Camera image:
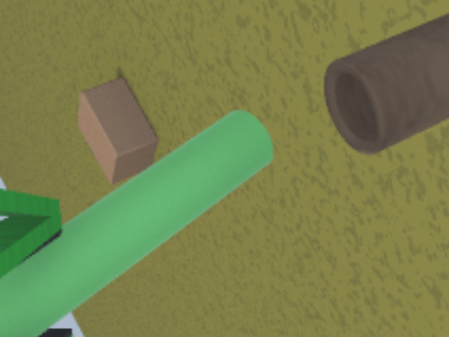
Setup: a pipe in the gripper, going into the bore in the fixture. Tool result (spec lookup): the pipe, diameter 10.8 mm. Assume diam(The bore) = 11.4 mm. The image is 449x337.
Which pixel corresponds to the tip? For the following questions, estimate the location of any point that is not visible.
[250, 138]

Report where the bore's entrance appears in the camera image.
[351, 109]

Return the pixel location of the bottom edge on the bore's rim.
[365, 142]

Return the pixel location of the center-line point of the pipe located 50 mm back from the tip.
[8, 309]

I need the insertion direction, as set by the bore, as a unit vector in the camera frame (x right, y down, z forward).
[0.81, -0.44, 0.39]

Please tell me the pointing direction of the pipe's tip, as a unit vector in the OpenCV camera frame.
[0.61, -0.57, 0.55]

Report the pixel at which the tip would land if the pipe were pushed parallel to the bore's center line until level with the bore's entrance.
[300, 116]

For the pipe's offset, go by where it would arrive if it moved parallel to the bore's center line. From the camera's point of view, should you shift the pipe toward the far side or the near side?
The near side

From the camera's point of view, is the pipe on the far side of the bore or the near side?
The far side

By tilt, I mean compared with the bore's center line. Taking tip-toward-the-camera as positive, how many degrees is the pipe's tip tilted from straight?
-13 degrees

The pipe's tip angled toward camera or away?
away

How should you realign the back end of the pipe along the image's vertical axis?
Tilt it up
